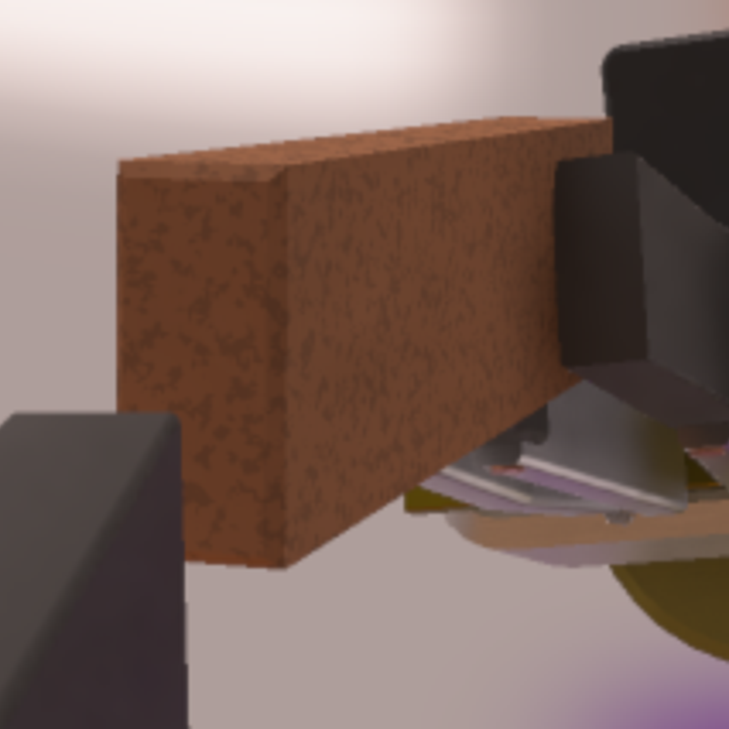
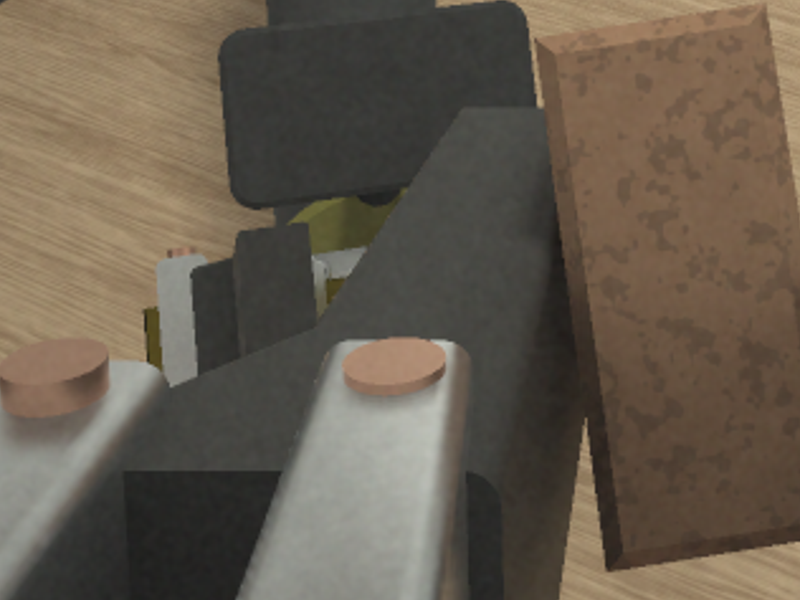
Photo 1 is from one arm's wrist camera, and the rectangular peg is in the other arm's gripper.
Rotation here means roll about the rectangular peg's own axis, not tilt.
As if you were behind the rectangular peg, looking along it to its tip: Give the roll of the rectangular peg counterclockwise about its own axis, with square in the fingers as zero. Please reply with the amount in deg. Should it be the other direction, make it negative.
9
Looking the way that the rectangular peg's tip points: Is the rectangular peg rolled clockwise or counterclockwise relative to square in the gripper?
Counterclockwise
